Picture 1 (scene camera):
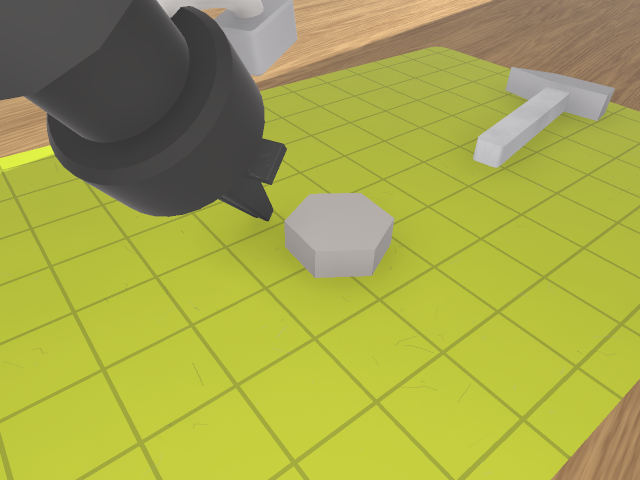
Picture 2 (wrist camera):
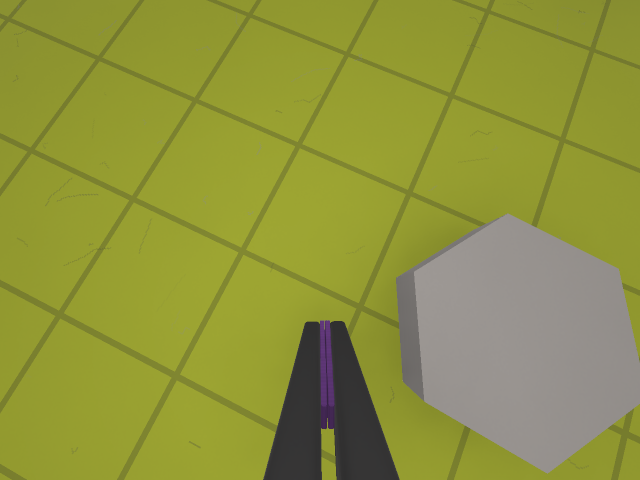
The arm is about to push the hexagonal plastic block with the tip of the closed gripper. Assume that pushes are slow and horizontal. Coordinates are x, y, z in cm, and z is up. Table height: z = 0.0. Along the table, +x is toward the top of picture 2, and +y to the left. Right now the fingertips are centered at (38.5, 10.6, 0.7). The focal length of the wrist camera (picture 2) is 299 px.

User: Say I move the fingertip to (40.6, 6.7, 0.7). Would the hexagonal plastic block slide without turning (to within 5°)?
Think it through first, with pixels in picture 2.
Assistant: The push goes from (324, 330) to (447, 263).
In picture 2, it goes mostly right.
The center of mass is at (503, 329). Projected to the push's height, it's at (496, 328).
The push's line passes above the center of mass.
Pushing right, above the center of mass, turns it clockwise.
Answer: No

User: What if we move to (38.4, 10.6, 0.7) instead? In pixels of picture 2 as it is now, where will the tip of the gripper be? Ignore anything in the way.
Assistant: (324, 331)

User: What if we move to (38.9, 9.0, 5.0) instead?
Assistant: (424, 328)
